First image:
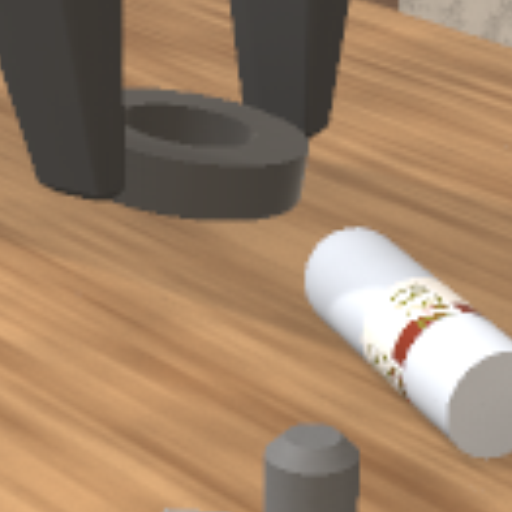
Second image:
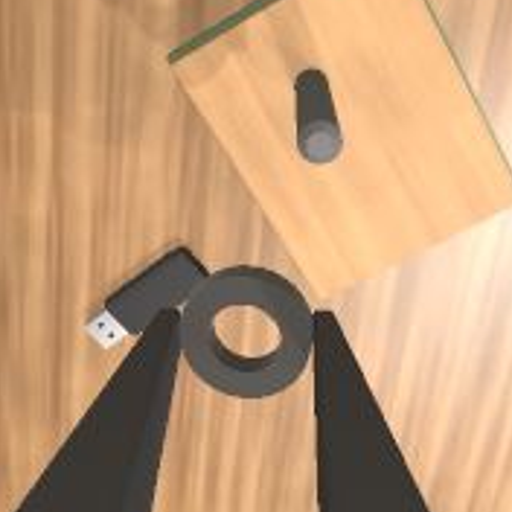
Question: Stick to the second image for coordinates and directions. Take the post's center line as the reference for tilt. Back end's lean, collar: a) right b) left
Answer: b

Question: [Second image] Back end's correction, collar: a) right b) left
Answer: a

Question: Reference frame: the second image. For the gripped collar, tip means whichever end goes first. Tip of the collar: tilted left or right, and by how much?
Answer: Right by 7°

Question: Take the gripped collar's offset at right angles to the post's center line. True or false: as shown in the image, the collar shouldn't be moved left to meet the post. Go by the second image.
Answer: True

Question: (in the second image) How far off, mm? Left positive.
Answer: 15.2 mm

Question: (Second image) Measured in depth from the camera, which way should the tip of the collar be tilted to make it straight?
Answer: Toward the camera

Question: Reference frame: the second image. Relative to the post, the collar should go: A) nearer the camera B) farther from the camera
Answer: A

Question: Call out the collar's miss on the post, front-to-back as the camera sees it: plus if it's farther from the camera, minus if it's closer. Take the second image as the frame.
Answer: +36.2 mm

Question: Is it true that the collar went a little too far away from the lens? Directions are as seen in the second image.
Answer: Yes
